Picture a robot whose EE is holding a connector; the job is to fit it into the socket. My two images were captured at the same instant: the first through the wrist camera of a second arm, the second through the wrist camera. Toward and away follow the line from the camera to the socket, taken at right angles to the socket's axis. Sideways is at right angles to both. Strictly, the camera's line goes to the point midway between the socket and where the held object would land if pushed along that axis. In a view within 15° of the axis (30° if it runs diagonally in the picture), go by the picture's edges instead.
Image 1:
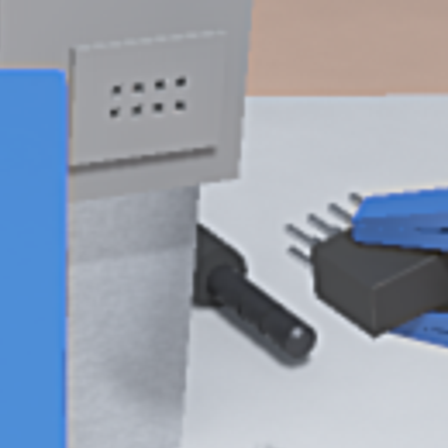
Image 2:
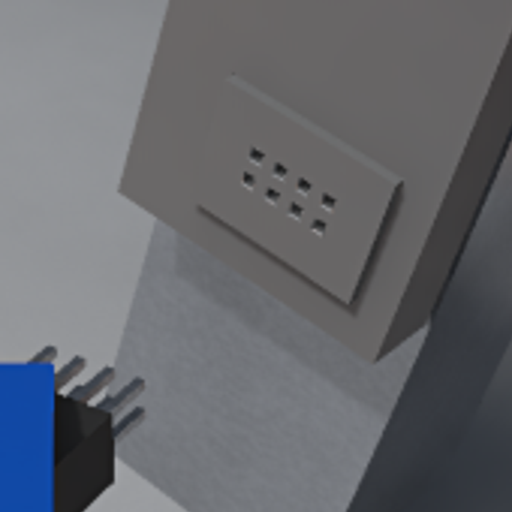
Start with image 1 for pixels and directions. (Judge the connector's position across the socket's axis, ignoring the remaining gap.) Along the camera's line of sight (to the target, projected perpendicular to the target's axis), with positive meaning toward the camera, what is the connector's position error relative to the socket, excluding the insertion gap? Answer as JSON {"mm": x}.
{"mm": -7}
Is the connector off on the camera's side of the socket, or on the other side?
the other side
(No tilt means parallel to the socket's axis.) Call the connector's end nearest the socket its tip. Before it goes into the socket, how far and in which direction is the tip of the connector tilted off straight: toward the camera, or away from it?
6.7° toward the camera
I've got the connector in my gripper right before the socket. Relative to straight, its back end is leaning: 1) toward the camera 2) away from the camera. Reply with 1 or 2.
2
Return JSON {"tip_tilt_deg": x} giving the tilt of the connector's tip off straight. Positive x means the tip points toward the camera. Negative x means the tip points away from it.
{"tip_tilt_deg": 6.7}
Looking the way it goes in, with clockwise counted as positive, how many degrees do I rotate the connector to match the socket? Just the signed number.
+14.7
